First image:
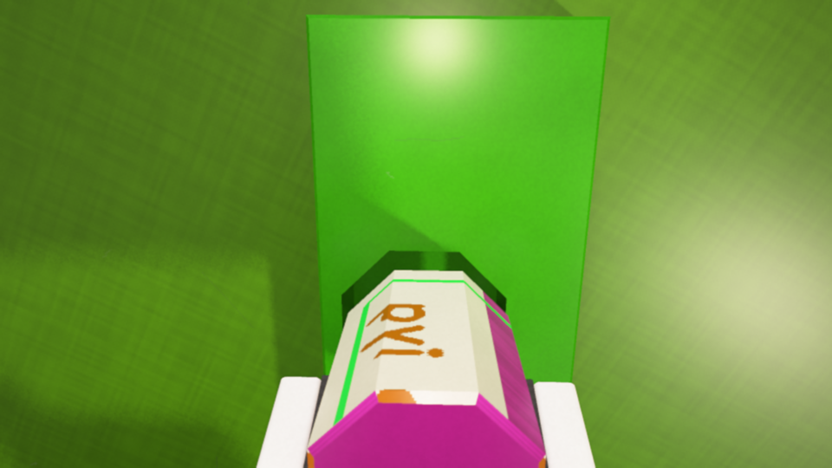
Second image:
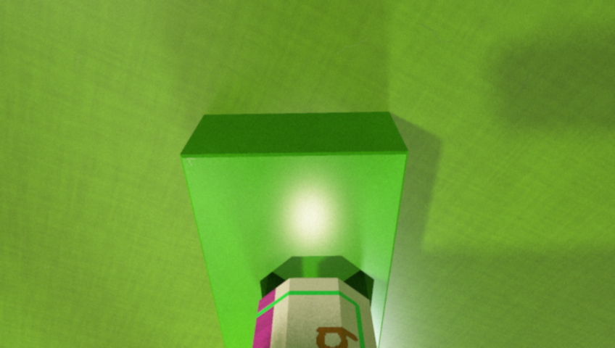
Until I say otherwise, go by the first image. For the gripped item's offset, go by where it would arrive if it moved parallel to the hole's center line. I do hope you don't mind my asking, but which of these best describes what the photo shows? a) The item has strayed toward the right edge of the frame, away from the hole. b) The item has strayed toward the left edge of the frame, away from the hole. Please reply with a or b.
a
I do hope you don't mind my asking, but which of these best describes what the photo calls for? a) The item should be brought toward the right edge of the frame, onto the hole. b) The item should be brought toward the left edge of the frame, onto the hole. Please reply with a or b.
b
